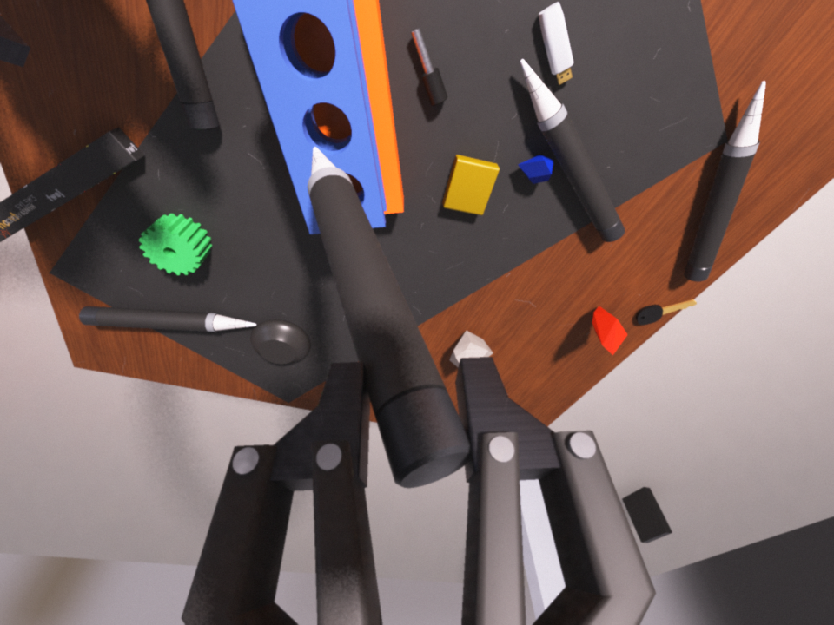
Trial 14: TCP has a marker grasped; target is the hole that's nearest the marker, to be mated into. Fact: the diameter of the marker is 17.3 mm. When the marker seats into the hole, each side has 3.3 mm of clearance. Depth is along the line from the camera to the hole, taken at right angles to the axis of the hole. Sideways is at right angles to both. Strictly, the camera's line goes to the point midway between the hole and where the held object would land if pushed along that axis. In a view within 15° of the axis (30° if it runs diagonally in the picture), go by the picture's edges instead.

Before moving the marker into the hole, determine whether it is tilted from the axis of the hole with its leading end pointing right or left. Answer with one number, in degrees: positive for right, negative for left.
-19

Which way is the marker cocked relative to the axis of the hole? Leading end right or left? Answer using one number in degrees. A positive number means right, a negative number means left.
-19

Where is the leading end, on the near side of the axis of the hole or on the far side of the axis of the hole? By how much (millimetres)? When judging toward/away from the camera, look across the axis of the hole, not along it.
far side, 4.1 mm

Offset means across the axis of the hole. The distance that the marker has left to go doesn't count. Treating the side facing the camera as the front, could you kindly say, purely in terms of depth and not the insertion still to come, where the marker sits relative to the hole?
Behind it
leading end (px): (315, 149)
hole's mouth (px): (327, 130)
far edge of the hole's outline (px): (315, 149)
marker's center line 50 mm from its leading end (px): (337, 208)
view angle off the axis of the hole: 18 deg
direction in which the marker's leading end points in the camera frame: [-0.34, -0.72, 0.61]
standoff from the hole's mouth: 20.1 mm
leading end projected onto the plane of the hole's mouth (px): (322, 136)
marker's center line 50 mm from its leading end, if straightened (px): (288, 193)
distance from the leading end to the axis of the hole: 4.1 mm
